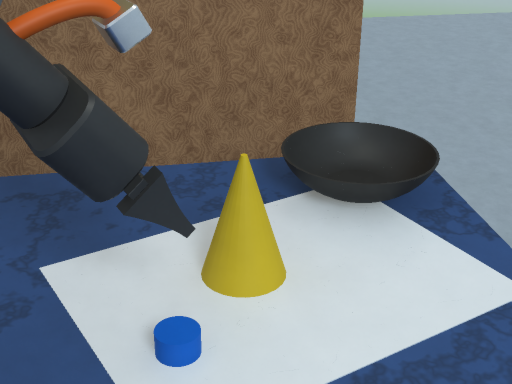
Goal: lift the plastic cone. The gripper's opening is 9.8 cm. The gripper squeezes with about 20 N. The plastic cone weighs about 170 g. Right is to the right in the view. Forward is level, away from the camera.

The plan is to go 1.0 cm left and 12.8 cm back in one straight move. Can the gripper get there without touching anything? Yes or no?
Yes
